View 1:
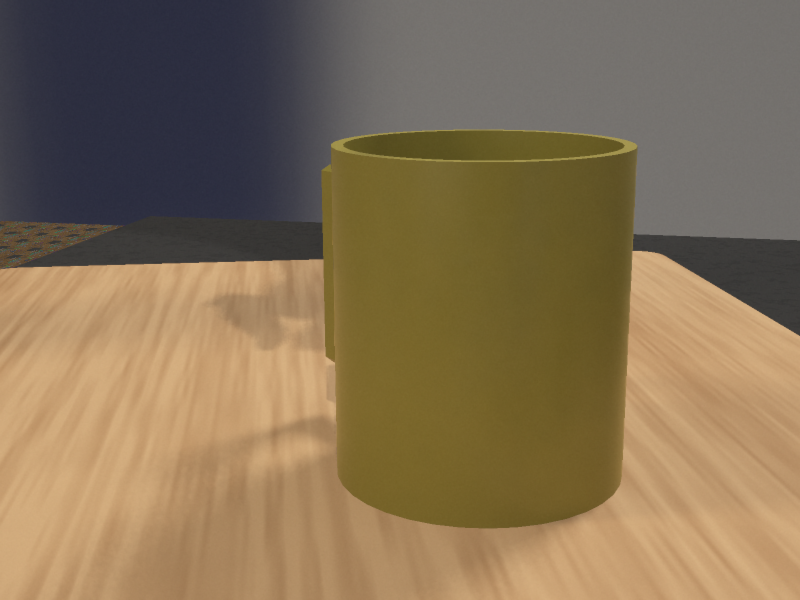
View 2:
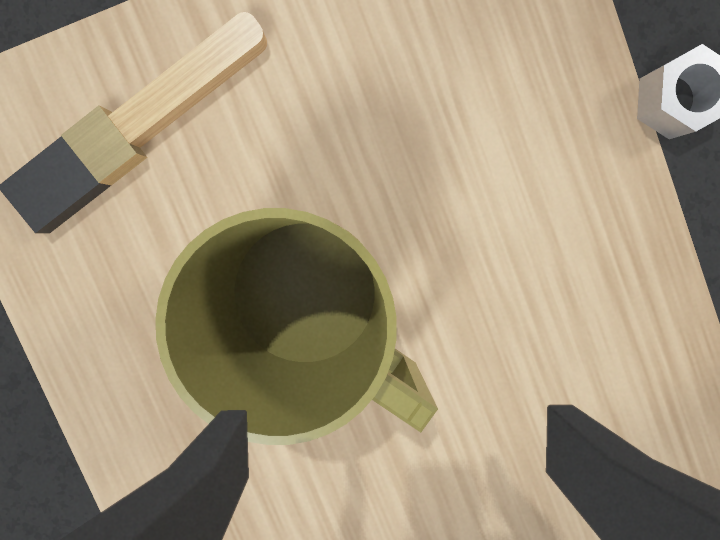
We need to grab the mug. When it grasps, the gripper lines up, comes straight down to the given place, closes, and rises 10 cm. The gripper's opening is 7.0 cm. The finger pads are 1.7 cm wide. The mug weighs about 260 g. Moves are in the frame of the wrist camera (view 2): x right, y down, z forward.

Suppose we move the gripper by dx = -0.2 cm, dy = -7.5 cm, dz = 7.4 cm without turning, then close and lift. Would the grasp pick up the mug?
No

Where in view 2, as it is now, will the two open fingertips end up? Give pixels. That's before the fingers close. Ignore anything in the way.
[289, 183] and [464, 181]

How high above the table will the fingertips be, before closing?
7.7 cm

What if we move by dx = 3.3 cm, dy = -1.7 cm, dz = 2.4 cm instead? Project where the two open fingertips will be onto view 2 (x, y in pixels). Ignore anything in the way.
[384, 354] and [626, 351]

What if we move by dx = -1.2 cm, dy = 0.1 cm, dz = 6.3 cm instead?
[256, 381] and [443, 378]
